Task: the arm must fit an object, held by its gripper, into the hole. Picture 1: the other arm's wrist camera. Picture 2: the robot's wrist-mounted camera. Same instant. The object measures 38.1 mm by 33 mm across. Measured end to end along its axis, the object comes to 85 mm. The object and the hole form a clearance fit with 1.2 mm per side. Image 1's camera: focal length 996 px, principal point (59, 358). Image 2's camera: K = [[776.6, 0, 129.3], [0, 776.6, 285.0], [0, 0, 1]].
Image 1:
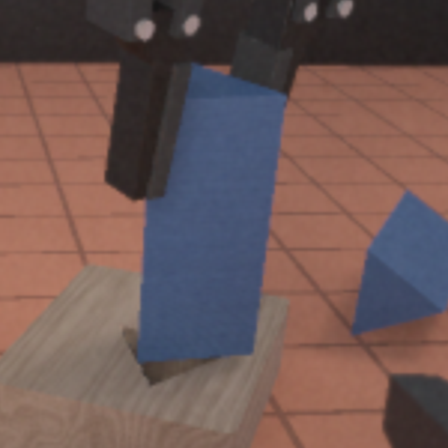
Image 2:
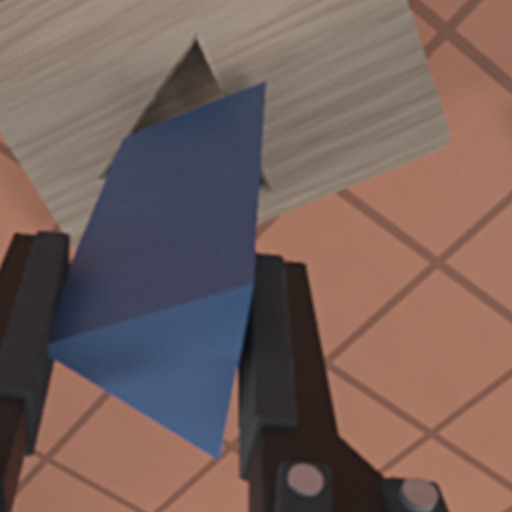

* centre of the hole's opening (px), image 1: (171, 350)
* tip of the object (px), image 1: (187, 340)
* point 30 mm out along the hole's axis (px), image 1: (179, 265)
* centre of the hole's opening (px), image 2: (188, 137)
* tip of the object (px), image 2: (209, 148)
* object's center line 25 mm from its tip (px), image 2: (200, 195)
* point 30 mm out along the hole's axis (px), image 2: (185, 187)
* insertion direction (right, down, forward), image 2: [0.09, -0.53, 0.84]
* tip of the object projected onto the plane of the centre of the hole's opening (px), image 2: (209, 144)
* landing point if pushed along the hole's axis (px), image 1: (186, 347)

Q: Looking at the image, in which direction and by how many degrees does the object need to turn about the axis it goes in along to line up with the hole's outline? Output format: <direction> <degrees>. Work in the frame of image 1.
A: counterclockwise 32

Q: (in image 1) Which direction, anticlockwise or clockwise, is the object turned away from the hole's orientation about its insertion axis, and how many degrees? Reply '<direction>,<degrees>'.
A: clockwise,32

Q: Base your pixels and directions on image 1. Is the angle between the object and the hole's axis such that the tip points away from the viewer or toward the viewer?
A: away

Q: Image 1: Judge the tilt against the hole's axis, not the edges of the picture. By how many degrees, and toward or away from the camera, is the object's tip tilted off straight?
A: 5 degrees, away from the camera.

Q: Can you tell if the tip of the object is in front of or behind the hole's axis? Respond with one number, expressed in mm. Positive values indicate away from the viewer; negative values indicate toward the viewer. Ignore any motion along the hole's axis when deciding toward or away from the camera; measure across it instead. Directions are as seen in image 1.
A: 3.0

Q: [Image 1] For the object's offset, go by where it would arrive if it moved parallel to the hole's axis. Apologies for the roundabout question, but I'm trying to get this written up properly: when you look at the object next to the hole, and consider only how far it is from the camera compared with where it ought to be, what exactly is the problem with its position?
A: It's too far from the camera
